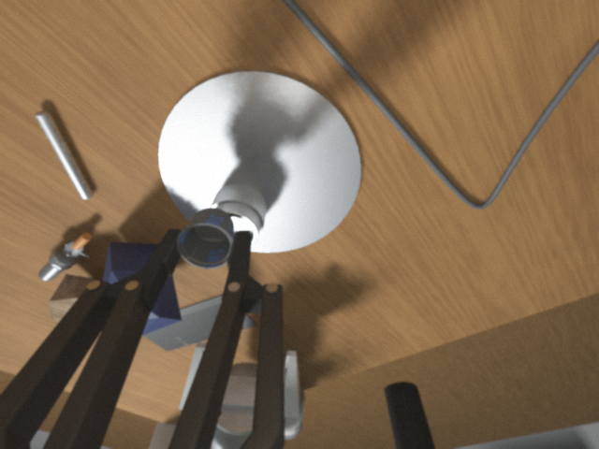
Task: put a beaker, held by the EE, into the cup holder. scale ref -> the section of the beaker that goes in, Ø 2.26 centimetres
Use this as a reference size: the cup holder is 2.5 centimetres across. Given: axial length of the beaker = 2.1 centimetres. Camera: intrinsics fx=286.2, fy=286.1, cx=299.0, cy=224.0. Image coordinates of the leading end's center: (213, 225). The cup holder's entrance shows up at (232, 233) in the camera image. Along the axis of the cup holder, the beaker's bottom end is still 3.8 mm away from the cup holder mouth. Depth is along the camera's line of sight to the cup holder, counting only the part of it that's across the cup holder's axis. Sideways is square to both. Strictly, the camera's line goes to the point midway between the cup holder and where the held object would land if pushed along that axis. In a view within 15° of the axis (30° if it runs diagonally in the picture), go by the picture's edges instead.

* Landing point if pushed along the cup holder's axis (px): (215, 221)

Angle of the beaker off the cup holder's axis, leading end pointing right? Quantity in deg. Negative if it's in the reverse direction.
-1.7

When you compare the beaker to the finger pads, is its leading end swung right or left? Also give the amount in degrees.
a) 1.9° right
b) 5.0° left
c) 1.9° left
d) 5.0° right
b
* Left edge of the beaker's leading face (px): (192, 219)

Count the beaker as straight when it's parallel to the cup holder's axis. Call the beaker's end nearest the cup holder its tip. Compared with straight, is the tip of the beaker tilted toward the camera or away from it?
The tip is tilted 9.4° away from the camera.

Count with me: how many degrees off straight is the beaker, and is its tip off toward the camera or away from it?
9.4 degrees, away from the camera.
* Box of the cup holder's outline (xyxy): [210, 216, 253, 249]
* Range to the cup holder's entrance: 17.2 cm

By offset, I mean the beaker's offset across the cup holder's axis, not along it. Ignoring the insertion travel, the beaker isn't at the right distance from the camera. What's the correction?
Move it farther from the camera.
